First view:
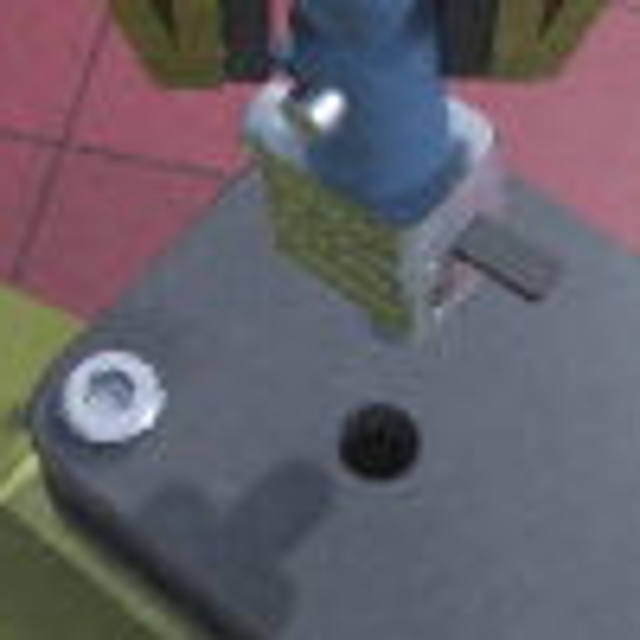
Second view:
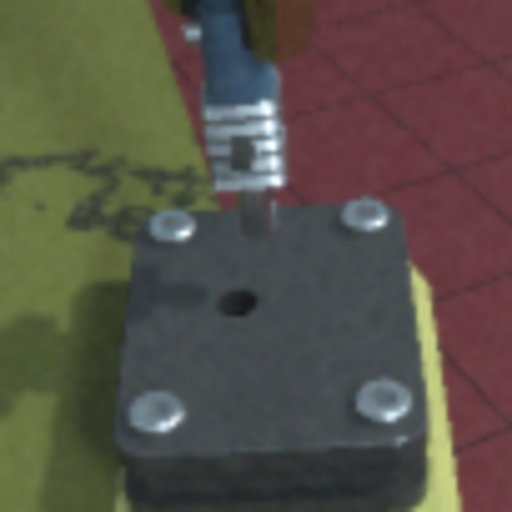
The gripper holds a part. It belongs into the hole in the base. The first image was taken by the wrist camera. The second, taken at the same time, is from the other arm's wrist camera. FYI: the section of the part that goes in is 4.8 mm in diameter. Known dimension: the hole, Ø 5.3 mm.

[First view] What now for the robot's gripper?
Tilt the part's back end 6° right, pivoting on its tip. Move the part 0.8 mm left and 4.0 mm closer to the camera. Then push it straight in.

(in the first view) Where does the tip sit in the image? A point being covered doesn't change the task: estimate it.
(401,314)

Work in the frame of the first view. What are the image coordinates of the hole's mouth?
(377,442)

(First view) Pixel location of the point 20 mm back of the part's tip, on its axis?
(377,135)

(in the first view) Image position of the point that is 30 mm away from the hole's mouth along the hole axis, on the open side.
(396,210)

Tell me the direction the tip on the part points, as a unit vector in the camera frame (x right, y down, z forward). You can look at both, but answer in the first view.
[0.10, 0.62, 0.77]

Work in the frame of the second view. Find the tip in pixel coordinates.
(259,228)

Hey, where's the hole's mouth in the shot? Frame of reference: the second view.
(236,302)

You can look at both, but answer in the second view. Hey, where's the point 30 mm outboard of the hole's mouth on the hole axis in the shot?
(215,107)

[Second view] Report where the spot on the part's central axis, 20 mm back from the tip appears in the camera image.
(239,86)

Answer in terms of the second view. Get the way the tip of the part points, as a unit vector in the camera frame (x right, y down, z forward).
[0.11, 0.84, 0.53]

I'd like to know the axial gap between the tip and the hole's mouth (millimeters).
10.7

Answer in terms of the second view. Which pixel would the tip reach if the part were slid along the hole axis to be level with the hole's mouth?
(265,293)

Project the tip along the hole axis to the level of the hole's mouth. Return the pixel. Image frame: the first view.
(394,388)

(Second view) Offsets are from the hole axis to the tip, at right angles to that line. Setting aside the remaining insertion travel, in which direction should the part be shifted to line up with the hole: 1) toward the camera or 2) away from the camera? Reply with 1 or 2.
1

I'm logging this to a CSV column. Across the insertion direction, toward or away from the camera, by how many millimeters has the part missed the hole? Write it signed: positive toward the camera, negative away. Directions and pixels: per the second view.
-1.2

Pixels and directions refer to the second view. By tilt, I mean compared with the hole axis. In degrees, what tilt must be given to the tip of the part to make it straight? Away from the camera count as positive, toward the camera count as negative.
+6°
